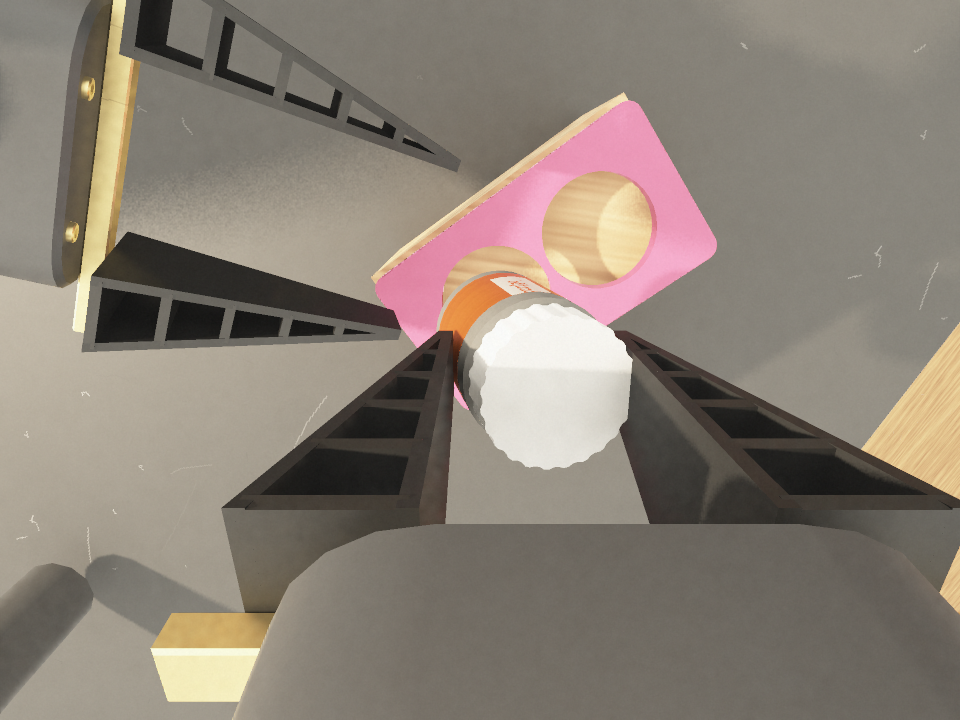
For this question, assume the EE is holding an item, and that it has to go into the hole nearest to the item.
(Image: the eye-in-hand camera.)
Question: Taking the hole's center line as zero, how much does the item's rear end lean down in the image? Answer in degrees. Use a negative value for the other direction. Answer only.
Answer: 0
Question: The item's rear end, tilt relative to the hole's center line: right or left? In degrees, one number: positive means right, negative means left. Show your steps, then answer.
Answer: Leading end at (495, 330)
50 mm back along its center line: (549, 384)
If it were straight, that would be at (501, 388)
The difference has a component of 48.8 px right
At about 4.41 px/mm, that's 48.8 / 4.41 = 11.1 mm
Its rear end leans asin(11.1 / 50) = 13° that way, so its leading end points left
=> 13
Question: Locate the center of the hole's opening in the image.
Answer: (497, 301)
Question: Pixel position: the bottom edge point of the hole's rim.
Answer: (496, 354)
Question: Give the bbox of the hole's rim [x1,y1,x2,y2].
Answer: [441, 245, 552, 354]
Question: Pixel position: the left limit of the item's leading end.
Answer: (441, 333)
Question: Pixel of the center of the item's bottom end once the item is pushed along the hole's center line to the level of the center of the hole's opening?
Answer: (492, 301)
